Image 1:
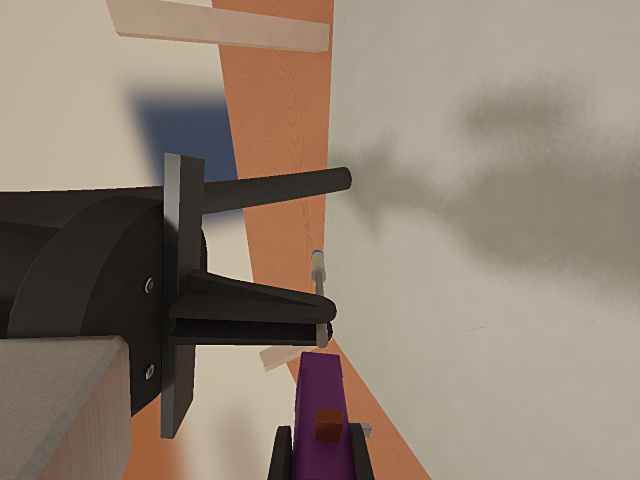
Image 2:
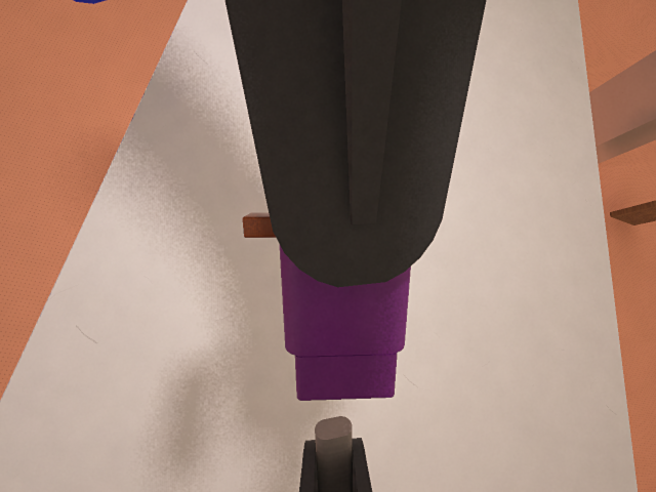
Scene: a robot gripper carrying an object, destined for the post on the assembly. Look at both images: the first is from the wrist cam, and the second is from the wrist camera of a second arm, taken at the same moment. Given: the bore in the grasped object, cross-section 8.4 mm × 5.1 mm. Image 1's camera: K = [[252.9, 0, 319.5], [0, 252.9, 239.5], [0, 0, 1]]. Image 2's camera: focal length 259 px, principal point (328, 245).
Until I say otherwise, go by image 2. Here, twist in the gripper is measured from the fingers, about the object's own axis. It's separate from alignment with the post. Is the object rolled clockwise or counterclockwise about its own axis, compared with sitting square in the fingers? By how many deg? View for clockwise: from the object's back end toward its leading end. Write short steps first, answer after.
Across its leading end, its midline runs from (299, 373) to (385, 370)
Square in the fingers, that would run from (299, 378) to (383, 365)
So it's rolled about 9° clockwise
Answer: clockwise, 9°
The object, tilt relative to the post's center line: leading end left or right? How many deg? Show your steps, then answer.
Leading end at (342, 372)
10 mm back along its center line: (343, 323)
If it were straight, that would be at (341, 323)
The difference has a component of 1.3 px right
At about 5.77 px/mm, that's 1.3 / 5.77 = 0.2 mm
Its back end leans asin(0.2 / 10) = 1° that way, so its leading end points left
Answer: left, 1°
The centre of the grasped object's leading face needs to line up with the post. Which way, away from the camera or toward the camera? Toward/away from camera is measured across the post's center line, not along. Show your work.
Image 2: leading end at (342, 372), post at (333, 427)
Image 1: leading end at (317, 372), post at (322, 339)
Let g be the gap along the axis, d the offset away from image 2's camera, and s the offset to the right in image 2
s ≈ 2.1 mm
In image 2 it looks 8.3 mm out along the axis: 0.64 g + 0.77 d - 0.02 s = 8.3
In image 1 it looks -2.1 mm across the axis (right is positive): 0.97 d - 0.24 s = -2.1
Solving: g = 15.0 mm, d = -1.6 mm
Answer: away
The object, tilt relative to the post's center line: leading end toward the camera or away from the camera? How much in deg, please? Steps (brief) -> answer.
If it were straight, the object would be seen about 49° from end-on
It's seen about 49° from end-on
Its back end leans 49 - 49 = 0°
Answer: 0°
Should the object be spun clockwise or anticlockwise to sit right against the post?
anticlockwise
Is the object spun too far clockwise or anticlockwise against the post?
clockwise
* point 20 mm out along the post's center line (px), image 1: (324, 379)
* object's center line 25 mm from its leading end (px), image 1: (319, 454)
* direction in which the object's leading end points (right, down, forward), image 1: [-0.03, -0.27, 0.96]
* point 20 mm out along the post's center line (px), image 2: (330, 343)
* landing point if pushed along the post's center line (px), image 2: (343, 435)
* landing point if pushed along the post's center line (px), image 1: (316, 343)
